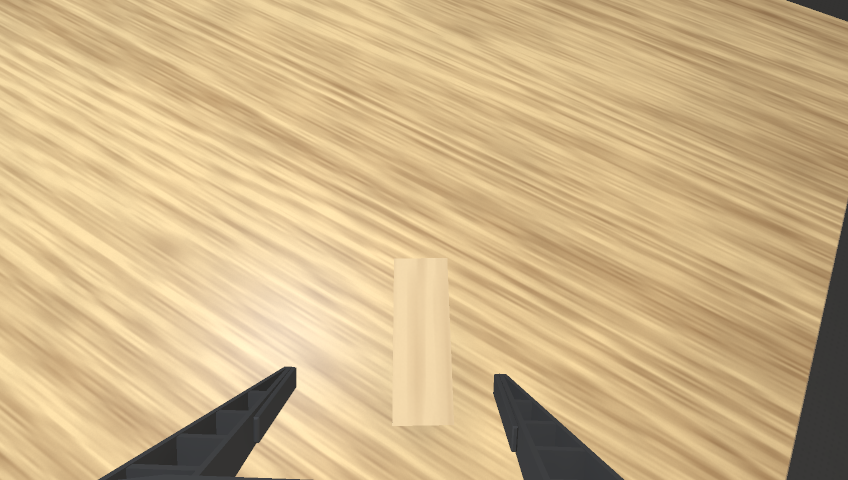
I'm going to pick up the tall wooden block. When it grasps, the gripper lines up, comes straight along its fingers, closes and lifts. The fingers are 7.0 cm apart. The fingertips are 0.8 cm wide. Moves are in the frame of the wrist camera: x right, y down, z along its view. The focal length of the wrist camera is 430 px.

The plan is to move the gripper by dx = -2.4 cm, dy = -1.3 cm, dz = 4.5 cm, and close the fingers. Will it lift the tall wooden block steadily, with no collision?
No.
